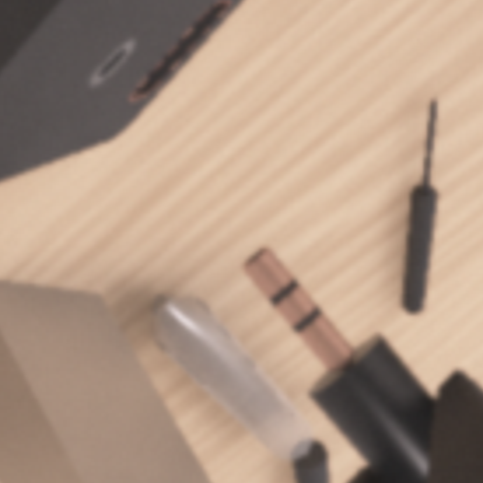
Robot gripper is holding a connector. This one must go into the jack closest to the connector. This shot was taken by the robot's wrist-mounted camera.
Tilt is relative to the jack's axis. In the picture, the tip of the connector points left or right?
right

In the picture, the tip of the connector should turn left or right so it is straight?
left

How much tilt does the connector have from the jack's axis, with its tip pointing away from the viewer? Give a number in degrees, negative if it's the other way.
0.1
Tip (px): (252, 254)
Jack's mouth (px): (111, 63)
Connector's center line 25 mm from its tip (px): (412, 444)
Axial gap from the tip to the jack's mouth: 21 mm
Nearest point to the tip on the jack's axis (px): (276, 231)
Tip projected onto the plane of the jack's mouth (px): (87, 87)
